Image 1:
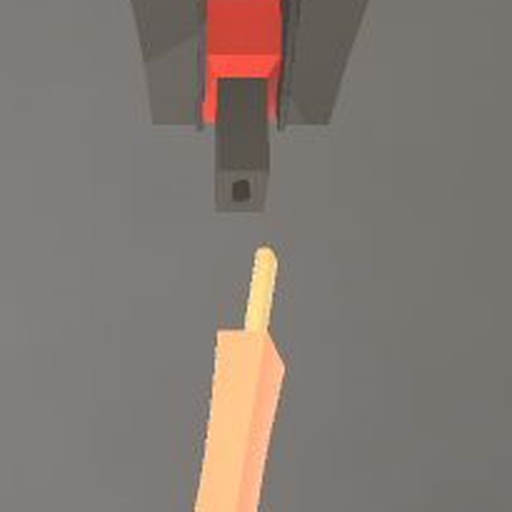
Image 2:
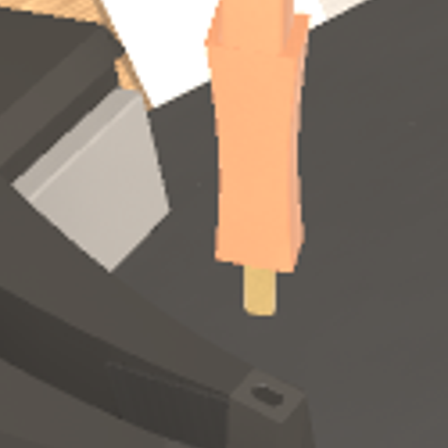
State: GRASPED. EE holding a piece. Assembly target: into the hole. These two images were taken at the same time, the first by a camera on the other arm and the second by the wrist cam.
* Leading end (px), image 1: (267, 256)
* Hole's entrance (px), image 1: (241, 192)
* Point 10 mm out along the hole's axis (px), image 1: (243, 269)
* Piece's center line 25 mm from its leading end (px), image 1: (233, 470)
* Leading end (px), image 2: (259, 308)
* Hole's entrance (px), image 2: (268, 395)
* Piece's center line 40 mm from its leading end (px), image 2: (257, 44)
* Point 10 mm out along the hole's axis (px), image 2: (273, 337)
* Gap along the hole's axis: 10.6 mm
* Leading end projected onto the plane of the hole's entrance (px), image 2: (255, 371)
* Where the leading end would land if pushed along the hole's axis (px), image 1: (265, 172)
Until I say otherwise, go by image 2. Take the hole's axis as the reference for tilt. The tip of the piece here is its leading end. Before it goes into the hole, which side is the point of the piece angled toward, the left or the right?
It's angled toward the right.
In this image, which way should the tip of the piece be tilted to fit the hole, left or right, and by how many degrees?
Left, 3 degrees
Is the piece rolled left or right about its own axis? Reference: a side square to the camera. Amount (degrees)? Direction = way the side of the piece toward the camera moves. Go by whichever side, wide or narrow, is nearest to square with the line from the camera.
Hard to tell from this view: probably between 40° left and 4° left. A closer look or another angle would help.
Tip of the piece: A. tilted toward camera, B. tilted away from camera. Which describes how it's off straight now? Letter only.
B
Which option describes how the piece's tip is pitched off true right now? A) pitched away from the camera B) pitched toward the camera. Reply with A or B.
A
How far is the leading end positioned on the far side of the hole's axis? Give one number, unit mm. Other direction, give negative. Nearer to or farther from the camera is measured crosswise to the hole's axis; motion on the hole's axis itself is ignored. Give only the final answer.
3.8
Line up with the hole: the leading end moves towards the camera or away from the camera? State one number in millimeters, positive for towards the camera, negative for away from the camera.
3.8
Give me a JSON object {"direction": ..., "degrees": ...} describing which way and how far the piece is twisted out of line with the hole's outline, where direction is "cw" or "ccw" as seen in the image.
{"direction": "ccw", "degrees": 19}
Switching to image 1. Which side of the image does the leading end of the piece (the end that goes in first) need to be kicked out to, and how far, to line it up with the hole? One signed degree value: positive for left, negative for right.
9°
